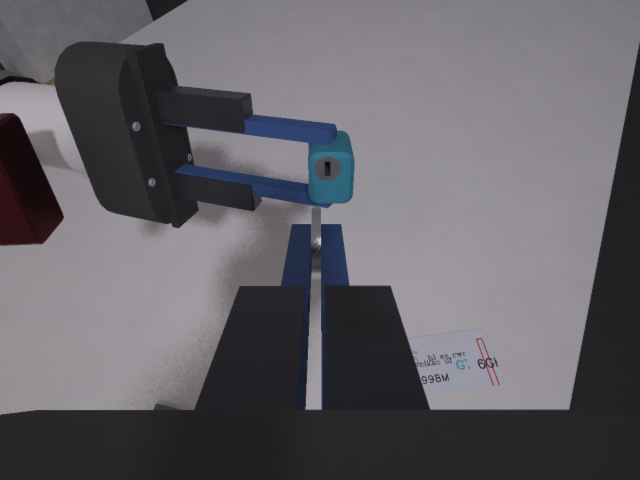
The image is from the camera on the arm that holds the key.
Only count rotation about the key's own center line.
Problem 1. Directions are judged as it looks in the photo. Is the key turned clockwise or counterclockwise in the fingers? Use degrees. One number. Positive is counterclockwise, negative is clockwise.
0
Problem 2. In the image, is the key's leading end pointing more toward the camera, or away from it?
Away
